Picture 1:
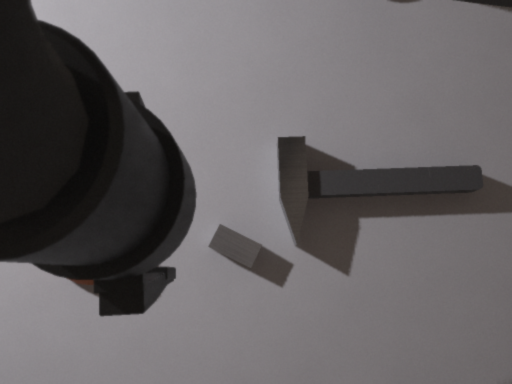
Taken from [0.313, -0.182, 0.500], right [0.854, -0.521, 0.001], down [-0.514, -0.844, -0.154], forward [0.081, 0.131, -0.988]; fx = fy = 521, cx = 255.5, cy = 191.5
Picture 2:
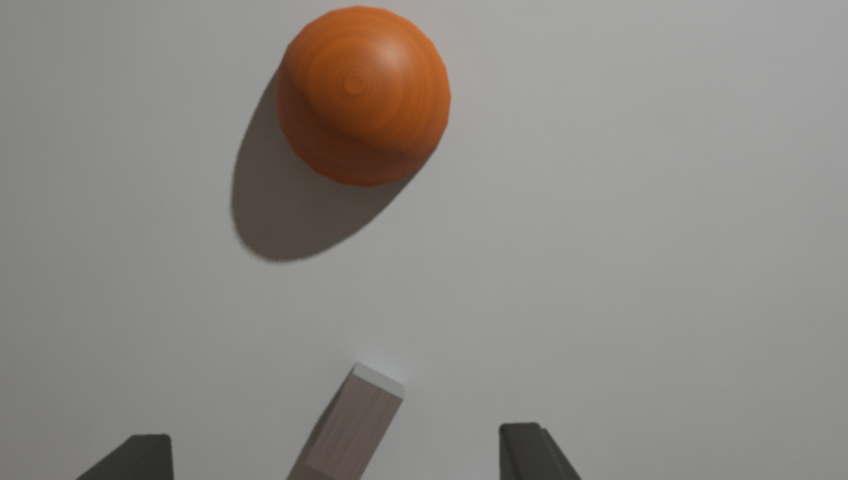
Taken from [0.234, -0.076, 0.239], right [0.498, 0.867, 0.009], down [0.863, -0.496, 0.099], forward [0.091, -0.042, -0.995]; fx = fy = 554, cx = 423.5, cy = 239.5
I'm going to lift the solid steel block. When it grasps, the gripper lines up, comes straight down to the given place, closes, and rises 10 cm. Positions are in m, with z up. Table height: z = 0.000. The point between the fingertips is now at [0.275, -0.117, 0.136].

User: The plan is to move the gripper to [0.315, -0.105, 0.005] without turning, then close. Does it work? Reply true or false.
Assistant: false

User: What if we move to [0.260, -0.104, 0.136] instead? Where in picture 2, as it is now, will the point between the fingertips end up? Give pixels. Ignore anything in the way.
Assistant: [360, 377]

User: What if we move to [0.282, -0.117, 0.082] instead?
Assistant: [376, 398]

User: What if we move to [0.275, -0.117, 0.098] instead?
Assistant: [358, 398]
